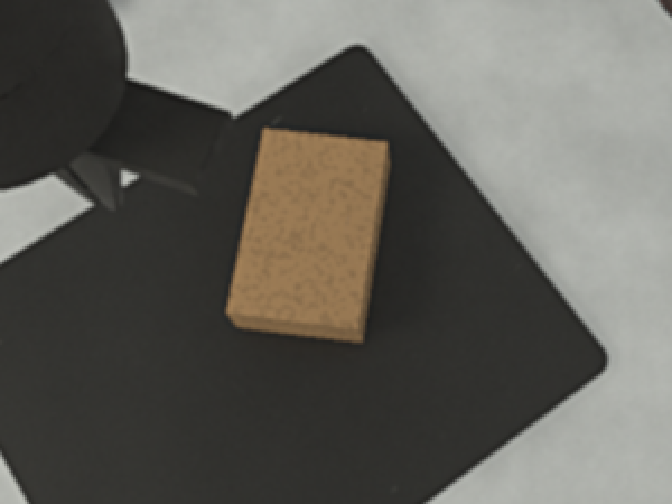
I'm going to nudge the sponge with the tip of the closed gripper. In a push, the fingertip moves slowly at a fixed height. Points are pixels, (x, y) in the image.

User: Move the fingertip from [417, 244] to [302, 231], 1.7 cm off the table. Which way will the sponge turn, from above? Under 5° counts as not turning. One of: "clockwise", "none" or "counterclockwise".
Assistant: none
